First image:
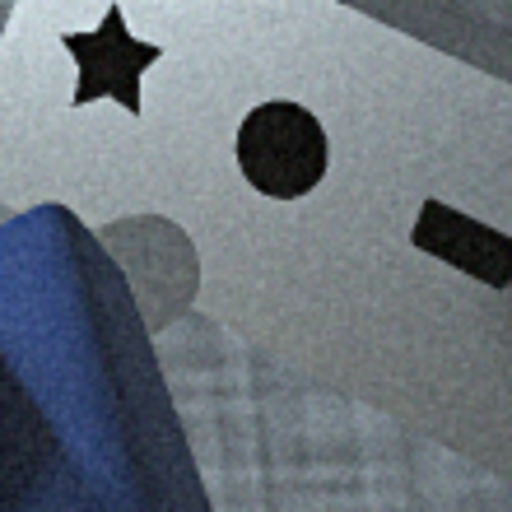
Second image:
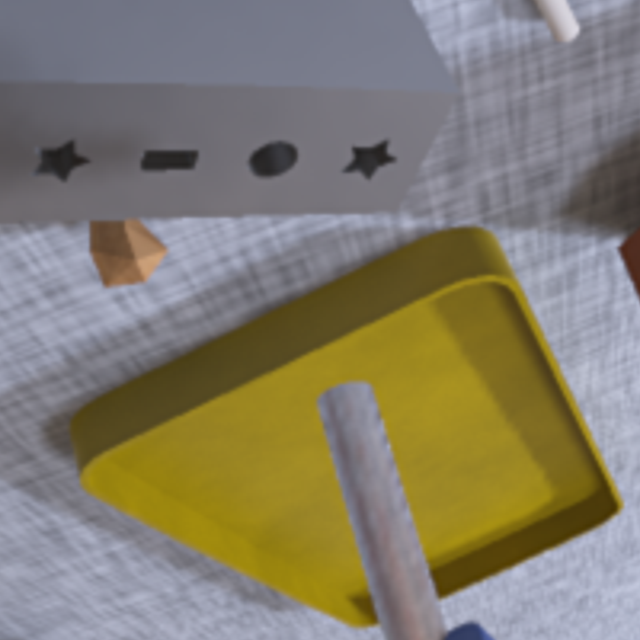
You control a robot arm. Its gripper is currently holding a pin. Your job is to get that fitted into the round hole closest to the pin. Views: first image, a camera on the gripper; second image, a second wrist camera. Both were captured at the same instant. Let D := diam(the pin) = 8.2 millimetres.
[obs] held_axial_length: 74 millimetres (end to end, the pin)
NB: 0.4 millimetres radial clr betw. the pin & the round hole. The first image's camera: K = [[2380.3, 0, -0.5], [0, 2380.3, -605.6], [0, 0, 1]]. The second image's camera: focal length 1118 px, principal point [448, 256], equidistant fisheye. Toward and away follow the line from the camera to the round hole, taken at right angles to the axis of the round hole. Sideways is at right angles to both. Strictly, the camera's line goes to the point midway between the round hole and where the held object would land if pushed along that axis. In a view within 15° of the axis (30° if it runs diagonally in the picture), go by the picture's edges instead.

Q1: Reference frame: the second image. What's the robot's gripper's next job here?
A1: Tilt the pin's rear end 3.7° right, pivoting on its tip. Shift the pin 2 mm right and 4 mm away from the camera. Then push it straight in.
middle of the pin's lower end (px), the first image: [146, 270]
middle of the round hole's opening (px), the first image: [282, 149]
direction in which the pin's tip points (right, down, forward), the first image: [0.30, 0.23, 0.93]
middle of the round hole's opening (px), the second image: [273, 159]
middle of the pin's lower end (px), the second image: [344, 396]
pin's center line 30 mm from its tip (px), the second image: [402, 591]
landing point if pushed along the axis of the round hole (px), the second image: [256, 149]
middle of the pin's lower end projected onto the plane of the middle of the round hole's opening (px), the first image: [307, 193]
